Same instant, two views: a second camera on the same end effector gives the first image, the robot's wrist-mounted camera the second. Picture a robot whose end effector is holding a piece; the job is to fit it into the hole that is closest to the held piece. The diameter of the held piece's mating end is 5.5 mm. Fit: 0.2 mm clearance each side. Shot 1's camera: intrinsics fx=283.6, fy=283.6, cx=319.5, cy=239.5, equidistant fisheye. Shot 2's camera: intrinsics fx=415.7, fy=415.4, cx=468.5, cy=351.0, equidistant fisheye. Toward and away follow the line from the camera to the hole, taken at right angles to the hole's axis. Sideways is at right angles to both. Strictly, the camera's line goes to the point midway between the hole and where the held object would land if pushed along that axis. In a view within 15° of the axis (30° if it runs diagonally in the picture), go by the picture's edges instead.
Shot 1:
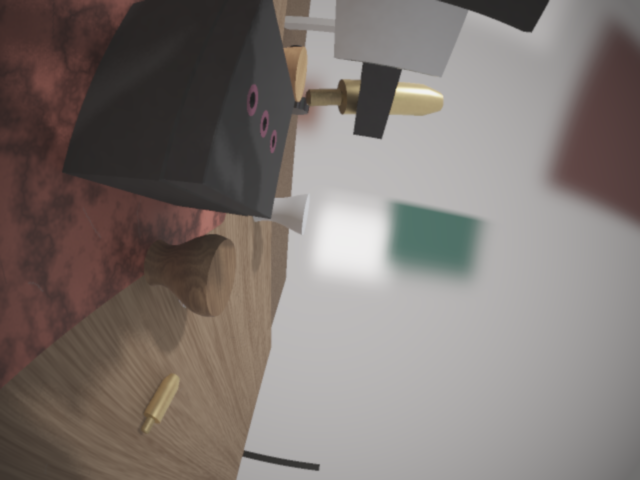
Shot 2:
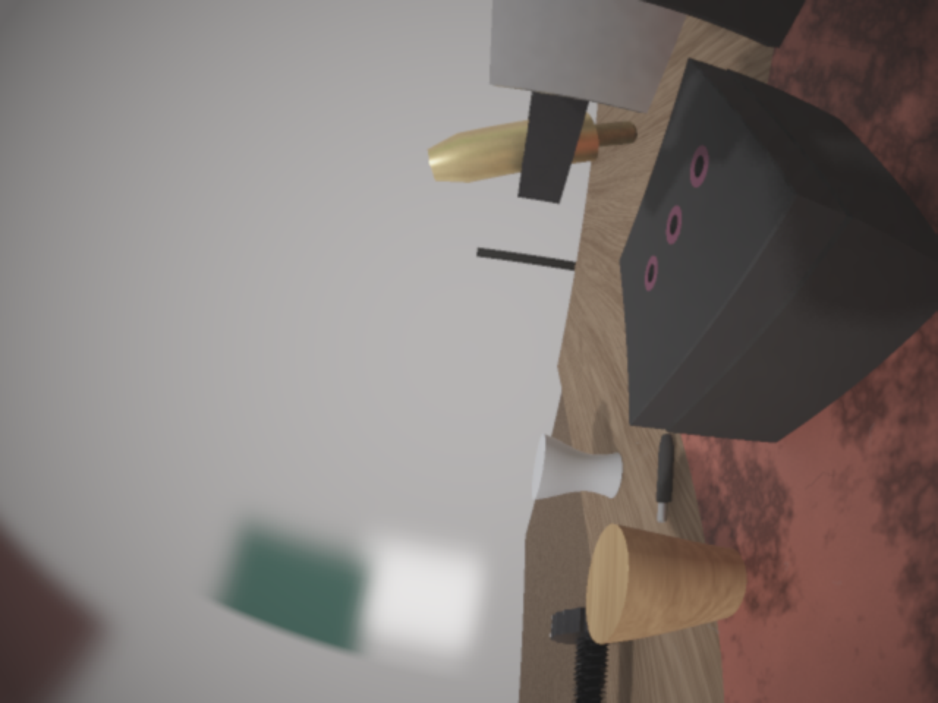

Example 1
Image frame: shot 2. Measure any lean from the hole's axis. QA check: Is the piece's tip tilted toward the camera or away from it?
The tip is tilted 11° away from the camera.
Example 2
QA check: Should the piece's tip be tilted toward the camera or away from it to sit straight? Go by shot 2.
The tip should be tilted 11° toward the camera.
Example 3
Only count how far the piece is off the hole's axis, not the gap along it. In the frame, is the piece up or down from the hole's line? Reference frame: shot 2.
It's up from the line in the frame.
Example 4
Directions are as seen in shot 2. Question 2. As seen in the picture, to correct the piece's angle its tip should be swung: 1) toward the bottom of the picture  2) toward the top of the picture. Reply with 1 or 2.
1
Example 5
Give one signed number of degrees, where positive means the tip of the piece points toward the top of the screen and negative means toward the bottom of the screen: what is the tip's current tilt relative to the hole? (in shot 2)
17
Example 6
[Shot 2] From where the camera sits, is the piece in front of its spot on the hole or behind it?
in front
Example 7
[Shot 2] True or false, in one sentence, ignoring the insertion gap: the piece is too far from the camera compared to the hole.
False, it is not too far from the camera.
